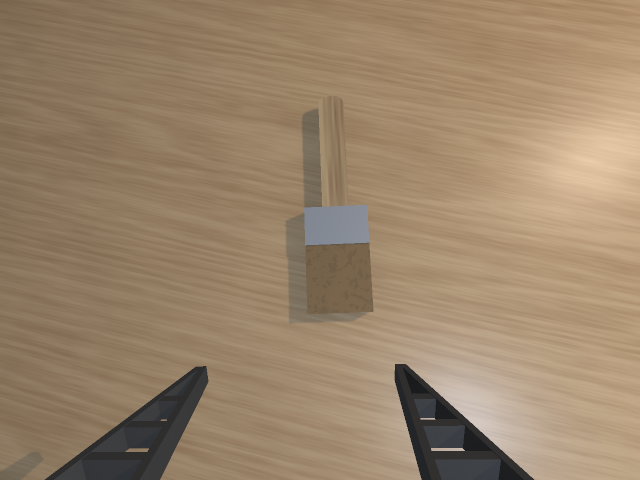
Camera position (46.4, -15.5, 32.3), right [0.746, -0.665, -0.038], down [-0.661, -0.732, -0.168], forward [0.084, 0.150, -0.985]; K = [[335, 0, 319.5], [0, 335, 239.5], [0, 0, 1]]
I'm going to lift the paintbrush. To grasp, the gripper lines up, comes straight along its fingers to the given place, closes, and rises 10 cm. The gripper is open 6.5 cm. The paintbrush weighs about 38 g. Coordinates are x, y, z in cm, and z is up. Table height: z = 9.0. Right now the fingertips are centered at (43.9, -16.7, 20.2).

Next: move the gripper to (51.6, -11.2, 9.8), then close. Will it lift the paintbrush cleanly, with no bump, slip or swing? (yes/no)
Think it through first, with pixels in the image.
Open fingertips: (299, 201) and (392, 198)
Their height above the table: 0.8 cm
Way in: clear.
The fingers overlap it by 0.7 cm from their tips.
Width at the pads: 3.0 cm
Once gripped, the pads press on it head-on.
Weight: about 38 g
Center of mass: (335, 217)
The pads can hold that.
Answer: yes
